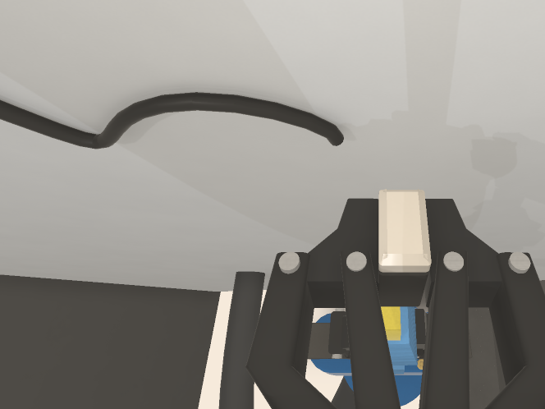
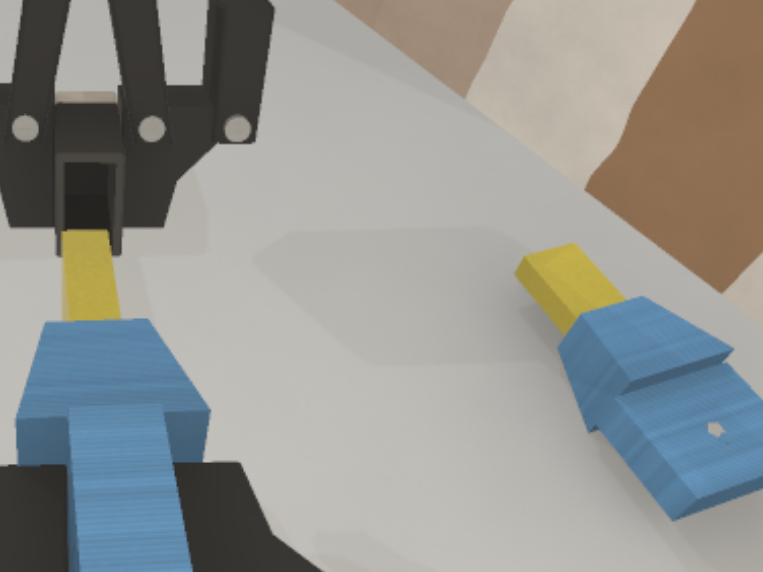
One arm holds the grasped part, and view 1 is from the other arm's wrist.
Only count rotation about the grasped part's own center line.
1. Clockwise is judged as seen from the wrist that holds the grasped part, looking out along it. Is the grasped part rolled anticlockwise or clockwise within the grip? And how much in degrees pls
0°

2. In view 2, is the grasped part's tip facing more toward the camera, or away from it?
away

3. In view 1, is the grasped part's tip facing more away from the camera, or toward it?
toward

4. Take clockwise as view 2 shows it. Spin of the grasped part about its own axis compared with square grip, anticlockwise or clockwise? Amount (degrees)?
0°
